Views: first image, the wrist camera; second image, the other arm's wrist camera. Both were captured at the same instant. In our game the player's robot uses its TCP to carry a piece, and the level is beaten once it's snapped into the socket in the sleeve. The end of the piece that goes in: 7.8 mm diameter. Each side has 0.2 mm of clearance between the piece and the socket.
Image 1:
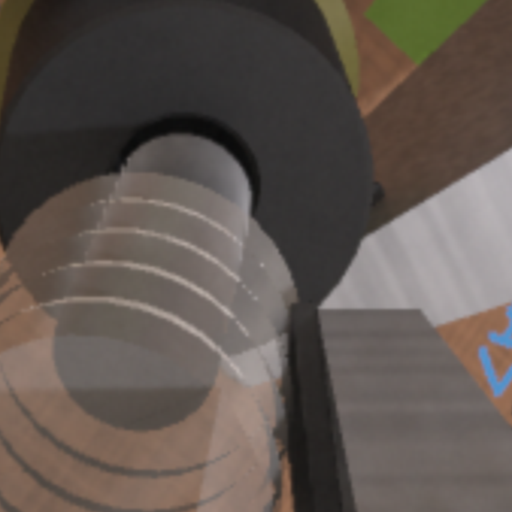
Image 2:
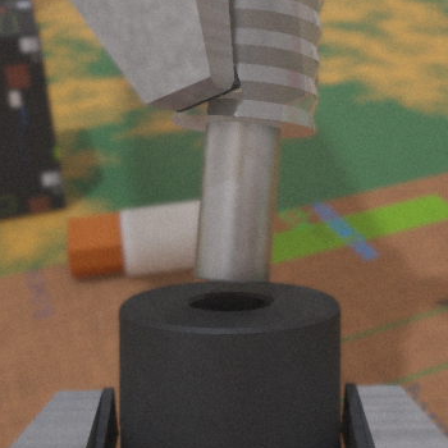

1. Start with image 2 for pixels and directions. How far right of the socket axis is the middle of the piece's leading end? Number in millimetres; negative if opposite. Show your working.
Tip at (231, 280), socket at (230, 300)
Gap along the axis ≈ 2.1 mm
Pushed straight in, it lands at (231, 301)
Its miss has a component of 1.6 px right
Scale that way ≈ 9.83 px/mm
Offset = 1.6 / 9.83 = 0.2 mm
Answer: 0.2

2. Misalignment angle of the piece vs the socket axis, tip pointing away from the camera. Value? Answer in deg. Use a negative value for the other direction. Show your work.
If it were straight, the piece would be seen about 79° from end-on
It's seen about 86° from end-on
Its tail end leans 86 - 79 = 7° away from the camera, so its tip points toward the camera
Answer: -7

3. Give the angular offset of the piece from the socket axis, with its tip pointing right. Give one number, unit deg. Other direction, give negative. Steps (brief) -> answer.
Tip at (231, 280)
20 mm back along its center line: (247, 87)
If it were straight, that would be at (230, 83)
The difference has a component of 16.8 px right
At about 9.69 px/mm, that's 16.8 / 9.69 = 1.7 mm
Its tail end leans asin(1.7 / 20) = 5° that way, so its tip points left
Answer: -5

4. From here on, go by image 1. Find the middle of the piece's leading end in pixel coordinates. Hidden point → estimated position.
(183, 198)

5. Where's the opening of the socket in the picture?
(182, 186)

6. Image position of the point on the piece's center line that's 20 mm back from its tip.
(131, 365)

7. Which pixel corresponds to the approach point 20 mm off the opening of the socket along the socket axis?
(196, 356)

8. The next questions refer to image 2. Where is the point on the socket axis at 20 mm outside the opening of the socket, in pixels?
(229, 104)

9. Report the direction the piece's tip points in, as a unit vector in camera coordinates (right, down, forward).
[-0.08, 0.99, -0.13]

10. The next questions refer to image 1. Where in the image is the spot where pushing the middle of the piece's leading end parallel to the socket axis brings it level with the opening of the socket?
(182, 183)
